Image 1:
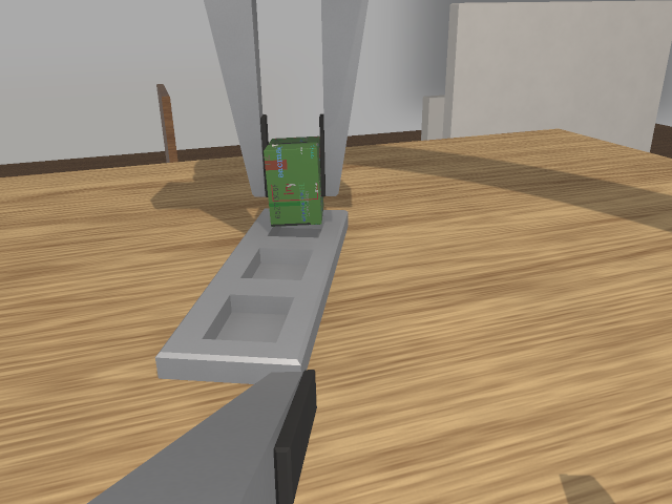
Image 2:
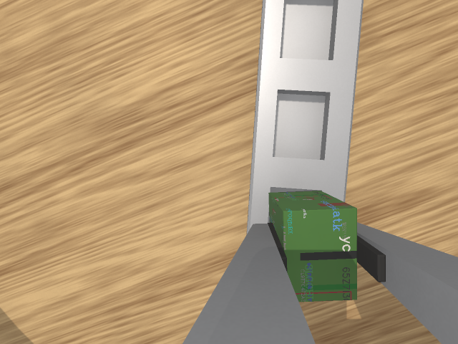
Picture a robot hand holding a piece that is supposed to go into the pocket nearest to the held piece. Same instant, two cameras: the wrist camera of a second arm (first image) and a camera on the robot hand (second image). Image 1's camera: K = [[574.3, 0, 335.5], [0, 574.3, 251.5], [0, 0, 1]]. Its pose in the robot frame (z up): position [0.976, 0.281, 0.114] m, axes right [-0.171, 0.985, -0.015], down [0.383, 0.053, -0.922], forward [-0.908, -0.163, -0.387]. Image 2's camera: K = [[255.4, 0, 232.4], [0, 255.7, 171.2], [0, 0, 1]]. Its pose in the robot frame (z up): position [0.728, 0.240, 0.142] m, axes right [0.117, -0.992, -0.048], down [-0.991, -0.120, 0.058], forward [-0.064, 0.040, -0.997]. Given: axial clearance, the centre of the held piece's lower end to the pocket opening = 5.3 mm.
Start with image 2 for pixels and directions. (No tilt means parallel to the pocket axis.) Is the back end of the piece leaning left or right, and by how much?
Right, 2°
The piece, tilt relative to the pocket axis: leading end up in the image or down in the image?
Up
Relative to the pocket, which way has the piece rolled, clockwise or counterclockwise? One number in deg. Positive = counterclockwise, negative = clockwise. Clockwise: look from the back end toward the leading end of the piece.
6
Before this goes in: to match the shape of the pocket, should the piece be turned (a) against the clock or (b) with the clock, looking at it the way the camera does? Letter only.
b
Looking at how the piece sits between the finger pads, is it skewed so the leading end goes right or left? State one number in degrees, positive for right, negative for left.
-2
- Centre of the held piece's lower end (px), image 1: (298, 215)
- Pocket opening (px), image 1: (298, 225)
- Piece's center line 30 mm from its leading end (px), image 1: (294, 159)
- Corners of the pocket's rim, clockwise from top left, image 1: (280, 214), (327, 215), (318, 237), (267, 236)
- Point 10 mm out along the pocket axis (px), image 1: (297, 207)
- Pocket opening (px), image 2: (293, 221)
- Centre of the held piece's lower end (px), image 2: (295, 224)
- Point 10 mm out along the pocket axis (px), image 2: (297, 226)
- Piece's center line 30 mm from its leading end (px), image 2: (313, 247)
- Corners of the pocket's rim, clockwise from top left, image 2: (270, 186), (321, 190), (316, 255), (265, 251)
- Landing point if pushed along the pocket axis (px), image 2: (293, 221)
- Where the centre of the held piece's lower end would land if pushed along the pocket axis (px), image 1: (299, 225)
